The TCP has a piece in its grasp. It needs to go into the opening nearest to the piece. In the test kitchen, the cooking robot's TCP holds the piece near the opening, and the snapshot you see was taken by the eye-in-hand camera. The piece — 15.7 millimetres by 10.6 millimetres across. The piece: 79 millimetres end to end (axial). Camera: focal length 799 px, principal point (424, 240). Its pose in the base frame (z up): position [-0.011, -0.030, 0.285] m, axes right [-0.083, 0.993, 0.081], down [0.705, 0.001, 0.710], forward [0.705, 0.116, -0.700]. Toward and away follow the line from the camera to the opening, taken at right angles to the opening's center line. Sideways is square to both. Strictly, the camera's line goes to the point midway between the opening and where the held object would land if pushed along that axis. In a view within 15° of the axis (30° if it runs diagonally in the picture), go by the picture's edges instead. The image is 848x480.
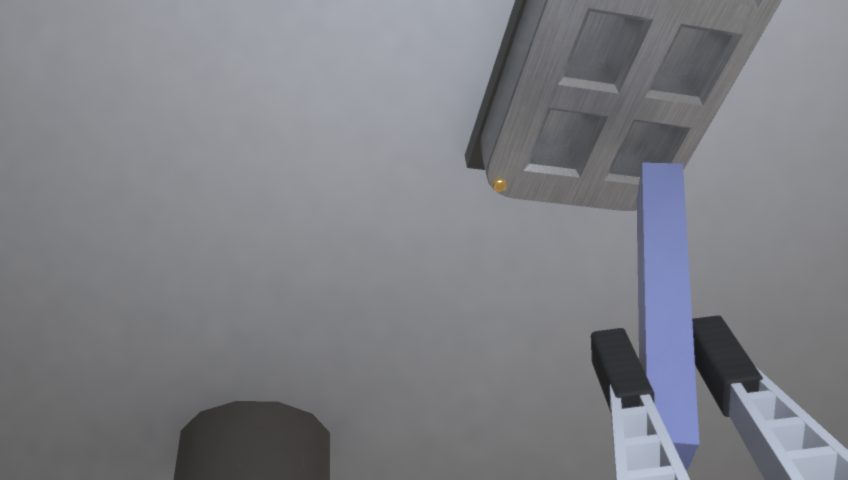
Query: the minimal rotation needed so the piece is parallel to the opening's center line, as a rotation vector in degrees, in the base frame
[-12, -11, 0]

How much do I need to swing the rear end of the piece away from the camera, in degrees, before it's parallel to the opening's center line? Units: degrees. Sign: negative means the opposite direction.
-3

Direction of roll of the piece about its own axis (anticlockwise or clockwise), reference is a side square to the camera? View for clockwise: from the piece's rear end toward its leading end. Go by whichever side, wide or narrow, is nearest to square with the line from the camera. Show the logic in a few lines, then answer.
Across its leading end, its midline runs from (639, 180) to (678, 181)
Square to the camera, that would run from (639, 182) to (679, 180)
So it's rolled about 8° clockwise
So: clockwise

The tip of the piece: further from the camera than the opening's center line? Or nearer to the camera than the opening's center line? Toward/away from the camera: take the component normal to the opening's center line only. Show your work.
Leading end at (659, 181), opening at (646, 154)
Gap along the axis ≈ 17.8 mm
Pushed straight in, it lands at (641, 141)
Its miss has a component of 14.1 px nearer to the camera
Scale that way ≈ 2.47 px/mm
Offset = 14.1 / 2.47 = 5.7 mm
So: nearer

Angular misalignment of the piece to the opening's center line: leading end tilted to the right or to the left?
right

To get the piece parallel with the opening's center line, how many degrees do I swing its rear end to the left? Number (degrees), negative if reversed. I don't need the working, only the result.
-16

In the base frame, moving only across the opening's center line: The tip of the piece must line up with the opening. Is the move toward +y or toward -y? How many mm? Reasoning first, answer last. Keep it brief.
Move to the right ≈ -0.3 mm, along [-0.54, 0.84, 0.00]
Move further from the camera ≈ 5.7 mm, along [0.84, 0.54, 0.00]
y: -0.3 × 0.84 + 5.7 × 0.54 = 2.8 mm
So: +y, 2.8 mm

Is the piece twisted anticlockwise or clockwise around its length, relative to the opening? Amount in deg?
anticlockwise, 19°

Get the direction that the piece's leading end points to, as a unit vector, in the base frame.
[-0.19, 0.20, -0.96]

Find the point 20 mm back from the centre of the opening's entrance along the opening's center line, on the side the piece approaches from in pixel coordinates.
(665, 200)

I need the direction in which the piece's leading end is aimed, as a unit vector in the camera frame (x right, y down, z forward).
[0.14, -0.81, 0.56]
